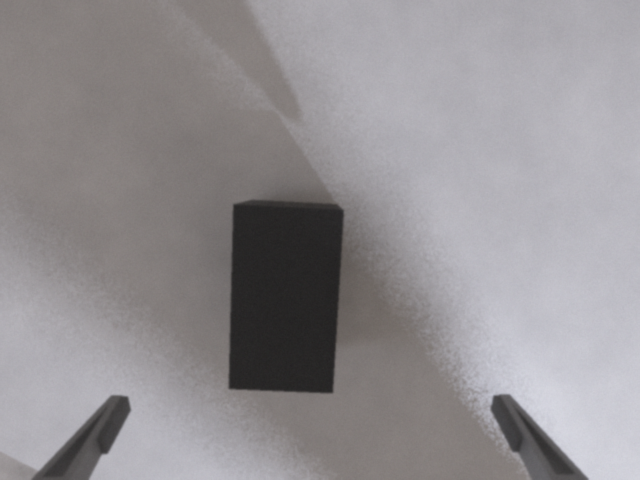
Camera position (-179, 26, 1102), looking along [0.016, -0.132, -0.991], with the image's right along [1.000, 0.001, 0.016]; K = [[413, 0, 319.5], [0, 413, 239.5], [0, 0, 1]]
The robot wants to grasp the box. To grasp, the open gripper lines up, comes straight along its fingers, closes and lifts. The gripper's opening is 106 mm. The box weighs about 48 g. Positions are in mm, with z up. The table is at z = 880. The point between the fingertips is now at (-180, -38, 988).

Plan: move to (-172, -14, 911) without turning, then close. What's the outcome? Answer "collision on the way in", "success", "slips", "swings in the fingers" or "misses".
success

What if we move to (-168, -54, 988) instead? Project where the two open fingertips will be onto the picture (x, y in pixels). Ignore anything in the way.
(172, 452) and (525, 451)

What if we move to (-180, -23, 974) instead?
(146, 336) and (475, 336)

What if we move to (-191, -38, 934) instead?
(158, 335) and (409, 335)

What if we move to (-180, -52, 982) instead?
(142, 435) and (479, 434)

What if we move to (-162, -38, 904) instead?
(241, 313) and (455, 313)
